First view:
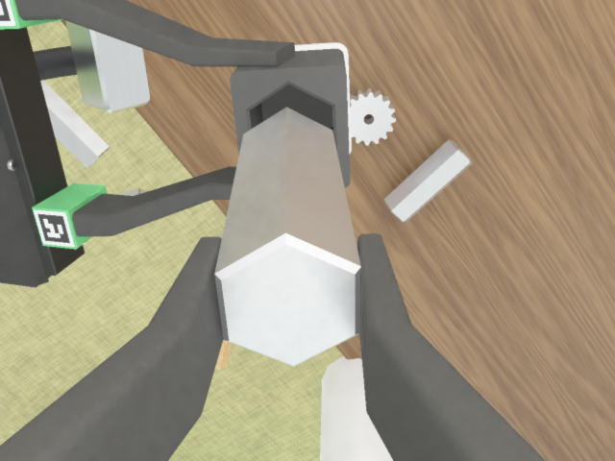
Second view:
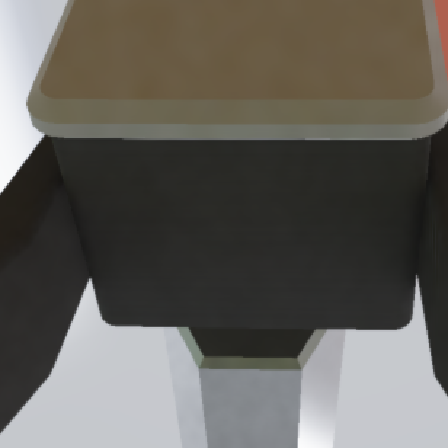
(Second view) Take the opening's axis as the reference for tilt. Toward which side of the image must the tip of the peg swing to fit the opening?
Left
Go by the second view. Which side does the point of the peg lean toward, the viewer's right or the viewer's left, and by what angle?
The viewer's right, 2°
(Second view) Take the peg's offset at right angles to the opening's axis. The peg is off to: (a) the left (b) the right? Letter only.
a
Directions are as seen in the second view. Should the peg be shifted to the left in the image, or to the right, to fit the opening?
It should be shifted to the right.
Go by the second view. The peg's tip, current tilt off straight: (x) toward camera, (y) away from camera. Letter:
x
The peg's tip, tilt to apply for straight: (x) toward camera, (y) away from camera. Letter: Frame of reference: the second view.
y
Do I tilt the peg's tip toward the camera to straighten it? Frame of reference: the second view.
No.
